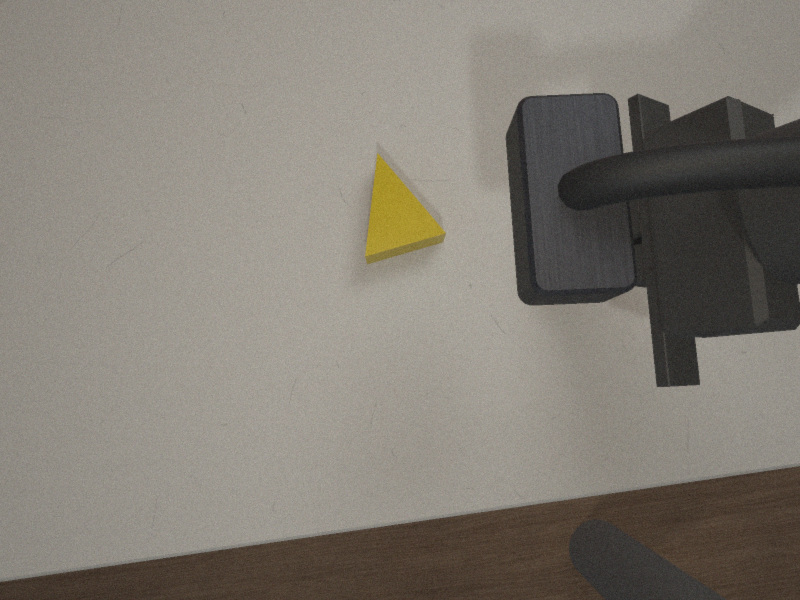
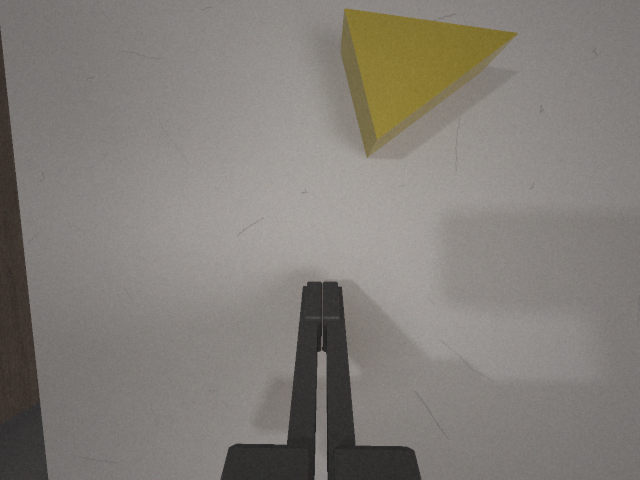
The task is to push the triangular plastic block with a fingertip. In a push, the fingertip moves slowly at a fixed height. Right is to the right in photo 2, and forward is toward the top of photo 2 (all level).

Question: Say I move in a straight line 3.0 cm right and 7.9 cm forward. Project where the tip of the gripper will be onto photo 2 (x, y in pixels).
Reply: (402, 85)

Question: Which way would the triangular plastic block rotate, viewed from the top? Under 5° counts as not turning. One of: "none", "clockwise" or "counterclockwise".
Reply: clockwise
